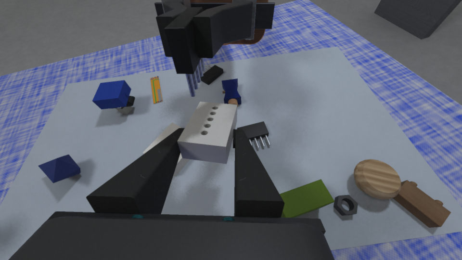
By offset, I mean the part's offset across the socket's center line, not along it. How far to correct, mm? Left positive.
-4.8 mm

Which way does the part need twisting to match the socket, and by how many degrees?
Clockwise, 5°

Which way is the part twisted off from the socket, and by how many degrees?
Counterclockwise, 5°

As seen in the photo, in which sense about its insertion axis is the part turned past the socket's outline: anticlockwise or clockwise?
anticlockwise

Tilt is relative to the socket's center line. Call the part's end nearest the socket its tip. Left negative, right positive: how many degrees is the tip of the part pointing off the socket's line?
2°

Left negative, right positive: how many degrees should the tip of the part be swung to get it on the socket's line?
-2°

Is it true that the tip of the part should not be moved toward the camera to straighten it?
No
